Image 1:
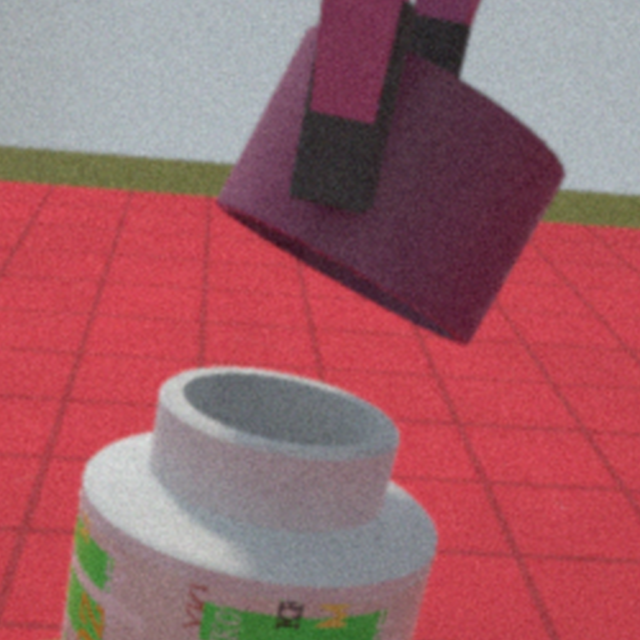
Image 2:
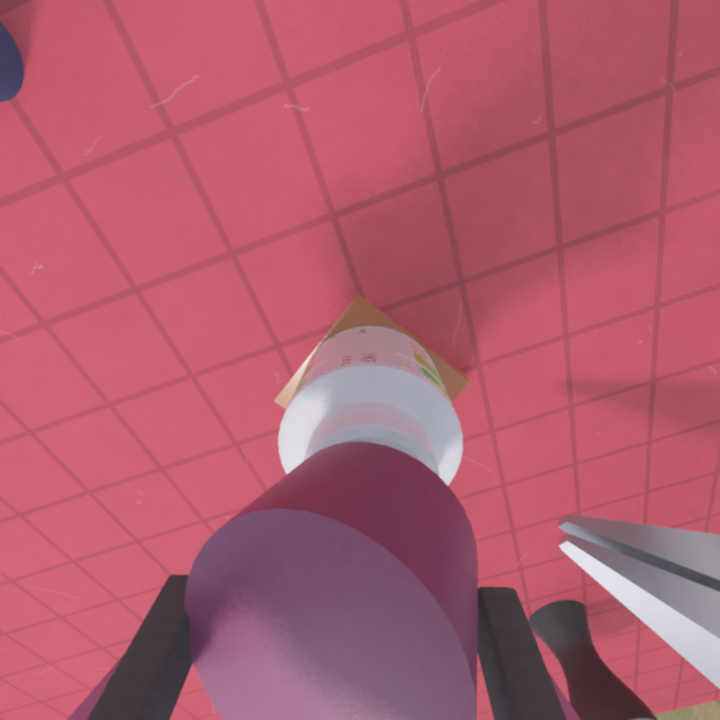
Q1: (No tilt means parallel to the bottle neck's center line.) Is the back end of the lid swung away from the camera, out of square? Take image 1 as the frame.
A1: Yes

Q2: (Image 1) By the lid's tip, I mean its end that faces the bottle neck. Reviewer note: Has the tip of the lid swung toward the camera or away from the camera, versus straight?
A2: The tip has swung 15° toward the camera.

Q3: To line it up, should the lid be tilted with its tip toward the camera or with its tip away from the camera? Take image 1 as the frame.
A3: Tilt it 15° with its tip away from the camera.

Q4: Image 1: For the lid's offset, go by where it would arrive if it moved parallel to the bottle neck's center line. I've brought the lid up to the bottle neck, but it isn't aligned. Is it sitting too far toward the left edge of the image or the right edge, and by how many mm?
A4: The right edge, 5.7 mm

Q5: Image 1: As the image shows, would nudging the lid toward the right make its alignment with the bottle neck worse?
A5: Yes

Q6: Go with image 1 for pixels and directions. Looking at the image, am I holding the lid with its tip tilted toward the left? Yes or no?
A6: Yes

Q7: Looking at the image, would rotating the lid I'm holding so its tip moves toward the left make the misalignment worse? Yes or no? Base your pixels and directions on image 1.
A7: Yes

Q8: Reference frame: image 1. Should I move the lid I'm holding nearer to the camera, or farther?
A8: I should move it farther.

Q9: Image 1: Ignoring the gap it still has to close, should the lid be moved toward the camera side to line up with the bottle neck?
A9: No

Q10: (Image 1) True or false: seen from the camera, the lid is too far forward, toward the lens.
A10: True
